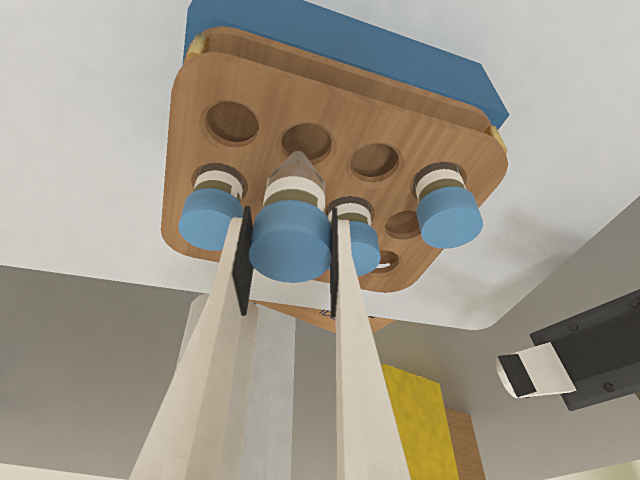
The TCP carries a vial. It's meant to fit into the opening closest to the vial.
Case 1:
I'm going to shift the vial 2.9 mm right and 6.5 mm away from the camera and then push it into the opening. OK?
Yes. It's already straight, so go ahead.
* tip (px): (298, 156)
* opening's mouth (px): (306, 148)
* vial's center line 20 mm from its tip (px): (295, 195)
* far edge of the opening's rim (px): (305, 168)
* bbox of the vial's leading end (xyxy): [291, 150, 305, 161]
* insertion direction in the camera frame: [-0.01, -0.75, 0.66]
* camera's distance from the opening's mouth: 16.3 cm
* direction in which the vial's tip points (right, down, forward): [0.01, -0.74, 0.67]
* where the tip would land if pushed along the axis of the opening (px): (299, 133)
